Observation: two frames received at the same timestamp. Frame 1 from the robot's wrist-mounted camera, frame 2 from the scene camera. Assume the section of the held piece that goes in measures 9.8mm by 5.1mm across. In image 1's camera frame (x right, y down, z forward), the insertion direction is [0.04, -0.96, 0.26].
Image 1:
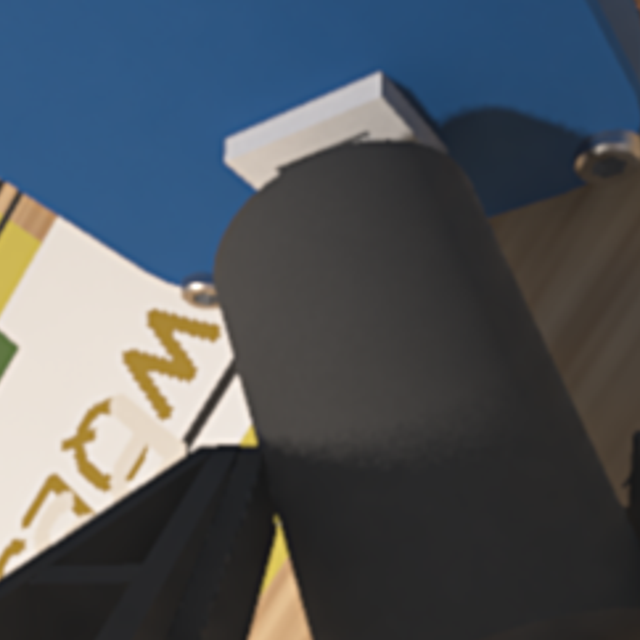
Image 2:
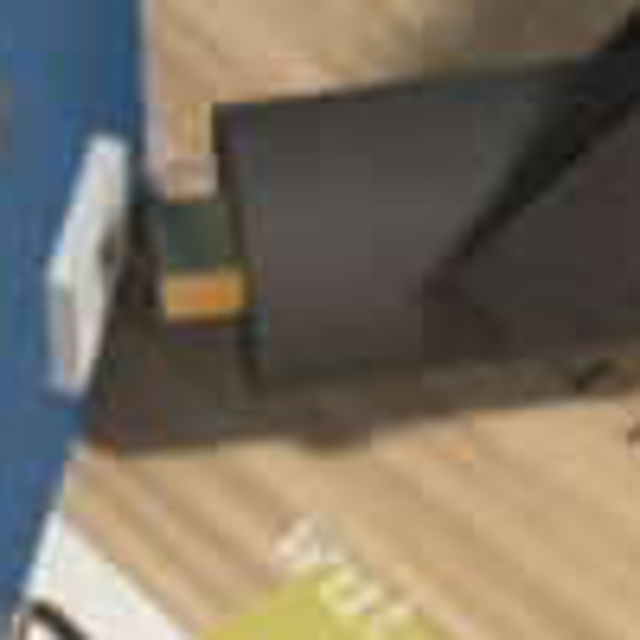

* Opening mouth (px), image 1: [336, 167]
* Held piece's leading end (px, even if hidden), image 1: [325, 200]
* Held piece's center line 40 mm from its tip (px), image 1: [450, 541]
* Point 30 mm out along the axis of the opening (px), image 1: [327, 442]
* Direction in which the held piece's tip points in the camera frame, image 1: [-0.24, -0.85, 0.47]
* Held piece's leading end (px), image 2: [154, 261]
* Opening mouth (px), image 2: [102, 267]
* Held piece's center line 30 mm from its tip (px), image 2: [483, 217]
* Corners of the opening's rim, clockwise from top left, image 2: [115, 199], [117, 249], [89, 335], [86, 286]
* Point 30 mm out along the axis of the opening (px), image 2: [428, 317]
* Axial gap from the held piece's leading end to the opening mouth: 4.8 mm
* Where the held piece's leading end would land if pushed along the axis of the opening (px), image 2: [101, 253]
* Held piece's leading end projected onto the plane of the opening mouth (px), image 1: [327, 158]

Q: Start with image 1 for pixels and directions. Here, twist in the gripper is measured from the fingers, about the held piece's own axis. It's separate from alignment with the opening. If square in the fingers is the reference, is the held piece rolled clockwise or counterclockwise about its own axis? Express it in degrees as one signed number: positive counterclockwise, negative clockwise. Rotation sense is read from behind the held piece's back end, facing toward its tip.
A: 28

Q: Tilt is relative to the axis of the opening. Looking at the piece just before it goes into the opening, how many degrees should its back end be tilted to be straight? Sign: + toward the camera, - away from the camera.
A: -13°

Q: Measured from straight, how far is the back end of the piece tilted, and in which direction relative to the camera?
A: 13°, toward the camera

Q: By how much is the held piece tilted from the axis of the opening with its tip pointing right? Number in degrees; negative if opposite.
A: -16

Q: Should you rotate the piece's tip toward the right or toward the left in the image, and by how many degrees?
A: Toward the right, 16°

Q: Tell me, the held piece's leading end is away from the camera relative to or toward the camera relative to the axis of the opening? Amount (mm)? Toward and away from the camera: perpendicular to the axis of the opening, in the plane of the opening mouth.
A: Toward, 1.5 mm

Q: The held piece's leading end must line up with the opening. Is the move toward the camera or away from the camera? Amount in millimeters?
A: Away, 1.5 mm

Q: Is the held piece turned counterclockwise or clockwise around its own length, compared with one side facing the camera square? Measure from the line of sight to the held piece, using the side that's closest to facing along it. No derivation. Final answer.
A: Counterclockwise

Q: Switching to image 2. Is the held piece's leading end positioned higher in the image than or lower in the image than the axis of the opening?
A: Higher

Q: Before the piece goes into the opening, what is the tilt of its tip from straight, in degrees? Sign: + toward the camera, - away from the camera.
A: +14°
